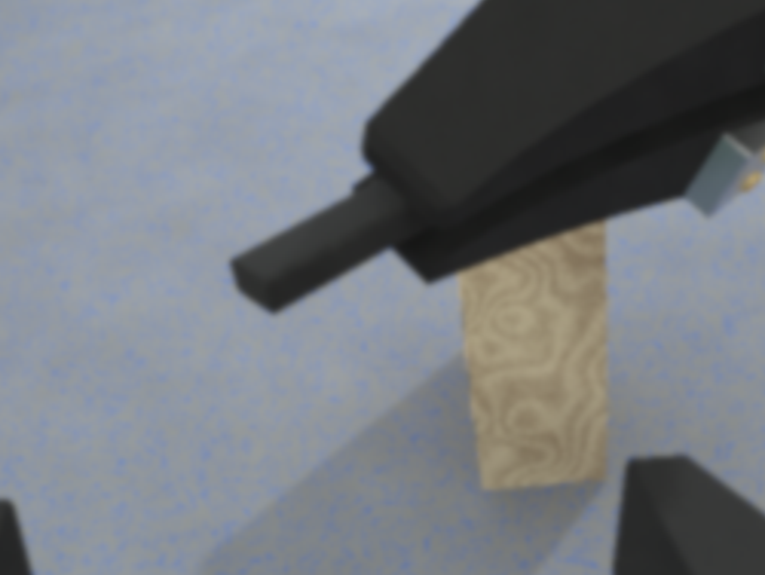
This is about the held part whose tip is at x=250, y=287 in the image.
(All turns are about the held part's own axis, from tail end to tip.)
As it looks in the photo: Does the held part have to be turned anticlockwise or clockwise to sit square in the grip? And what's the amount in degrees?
clockwise, 29 degrees
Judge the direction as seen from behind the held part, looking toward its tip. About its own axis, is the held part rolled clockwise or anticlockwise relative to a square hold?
clockwise
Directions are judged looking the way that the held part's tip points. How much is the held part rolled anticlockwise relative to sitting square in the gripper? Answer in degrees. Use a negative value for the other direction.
-29
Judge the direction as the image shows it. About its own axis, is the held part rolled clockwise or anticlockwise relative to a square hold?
anticlockwise
